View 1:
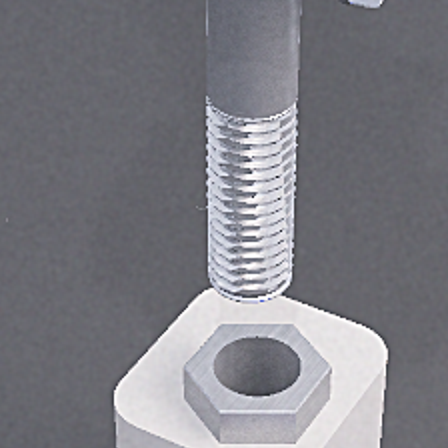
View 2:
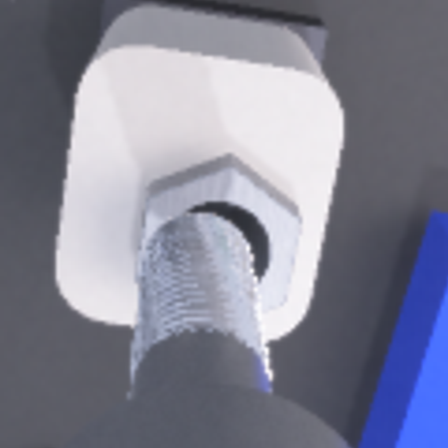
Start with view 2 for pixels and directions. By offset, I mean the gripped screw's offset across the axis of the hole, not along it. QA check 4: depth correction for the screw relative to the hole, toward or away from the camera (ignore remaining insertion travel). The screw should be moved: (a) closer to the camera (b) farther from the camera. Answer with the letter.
b
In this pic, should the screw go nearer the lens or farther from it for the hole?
Farther
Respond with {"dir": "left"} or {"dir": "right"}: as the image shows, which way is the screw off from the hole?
{"dir": "left"}
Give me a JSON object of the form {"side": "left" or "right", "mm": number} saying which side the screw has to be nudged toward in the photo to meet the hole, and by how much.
{"side": "right", "mm": 4.0}
